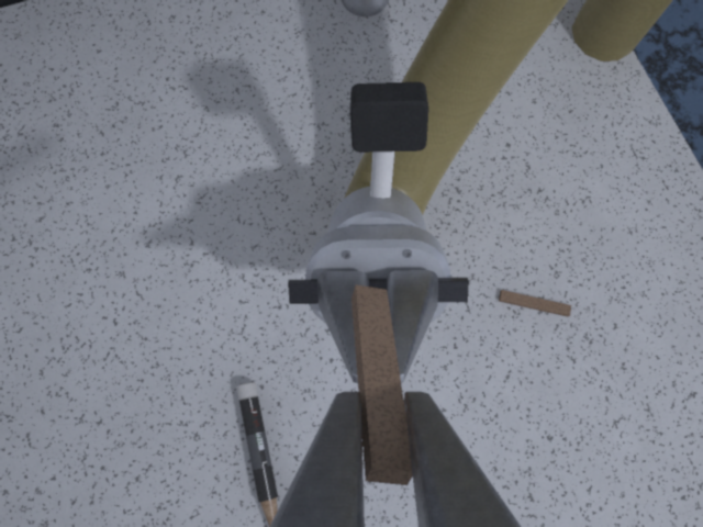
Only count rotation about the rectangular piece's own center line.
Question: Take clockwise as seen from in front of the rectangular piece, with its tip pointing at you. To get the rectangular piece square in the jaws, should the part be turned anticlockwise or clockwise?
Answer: Clockwise
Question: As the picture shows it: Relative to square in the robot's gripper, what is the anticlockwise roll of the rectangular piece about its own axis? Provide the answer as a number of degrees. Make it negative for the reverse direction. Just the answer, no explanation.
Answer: -14.0
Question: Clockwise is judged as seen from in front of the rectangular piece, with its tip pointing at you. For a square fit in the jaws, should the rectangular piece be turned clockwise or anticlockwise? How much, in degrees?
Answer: Clockwise, 14.0°
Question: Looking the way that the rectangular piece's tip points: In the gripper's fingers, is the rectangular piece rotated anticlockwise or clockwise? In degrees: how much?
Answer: Clockwise, 14.0°
